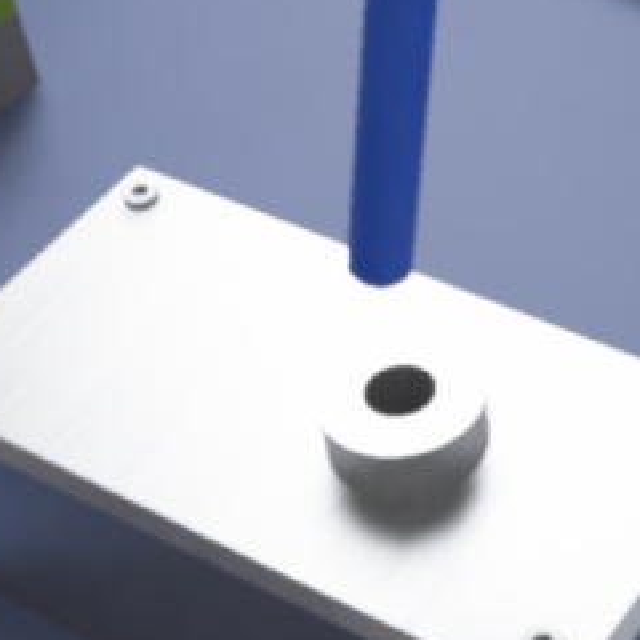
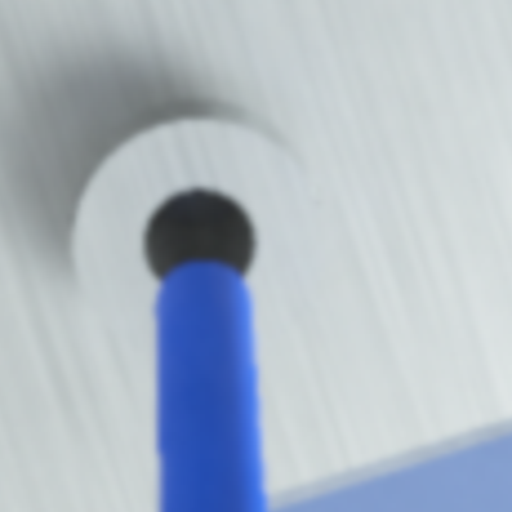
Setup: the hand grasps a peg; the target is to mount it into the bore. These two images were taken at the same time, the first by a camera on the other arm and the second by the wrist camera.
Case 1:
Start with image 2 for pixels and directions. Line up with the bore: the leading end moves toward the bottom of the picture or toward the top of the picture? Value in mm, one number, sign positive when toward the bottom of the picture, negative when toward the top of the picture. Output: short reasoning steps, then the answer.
Leading end at (203, 299), bore at (199, 243)
Gap along the axis ≈ 14.6 mm
Pushed straight in, it lands at (198, 241)
Its miss has a component of 2.2 px toward the top of the picture
Scale that way ≈ 15.45 px/mm
Offset = 2.2 / 15.45 = 0.1 mm
Answer: 0.1
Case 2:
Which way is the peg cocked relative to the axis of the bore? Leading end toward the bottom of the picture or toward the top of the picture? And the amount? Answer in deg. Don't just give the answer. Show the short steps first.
Leading end at (203, 299)
20 mm back along its center line: (211, 476)
If it were straight, that would be at (211, 393)
The difference has a component of 86.9 px toward the bottom of the picture
At about 18.02 px/mm, that's 86.9 / 18.02 = 4.8 mm
Its back end leans asin(4.8 / 20) = 14° that way, so its leading end points toward the top of the picture
Answer: up, 14°
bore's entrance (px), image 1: (400, 390)
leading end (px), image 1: (378, 276)
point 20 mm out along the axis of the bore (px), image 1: (371, 228)
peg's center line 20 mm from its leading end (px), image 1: (395, 71)
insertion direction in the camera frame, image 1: [0.07, 0.68, 0.73]
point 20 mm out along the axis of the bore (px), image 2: (206, 325)
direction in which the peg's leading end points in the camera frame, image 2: [0.00, -0.38, 0.93]
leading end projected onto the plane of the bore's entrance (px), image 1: (399, 391)
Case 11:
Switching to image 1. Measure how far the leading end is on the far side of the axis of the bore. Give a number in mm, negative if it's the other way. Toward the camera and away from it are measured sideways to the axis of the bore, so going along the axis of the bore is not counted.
-0.1
